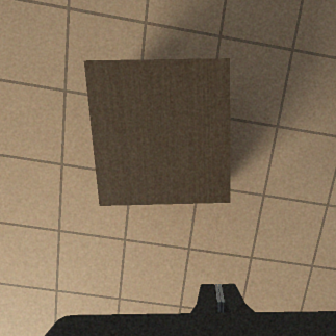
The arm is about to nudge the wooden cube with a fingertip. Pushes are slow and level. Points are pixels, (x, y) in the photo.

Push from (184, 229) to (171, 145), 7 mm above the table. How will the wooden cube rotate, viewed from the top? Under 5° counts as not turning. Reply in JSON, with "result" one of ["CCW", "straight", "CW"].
{"result": "straight"}

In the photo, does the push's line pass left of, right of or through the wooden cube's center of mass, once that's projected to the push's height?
Through it

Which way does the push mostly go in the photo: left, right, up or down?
up
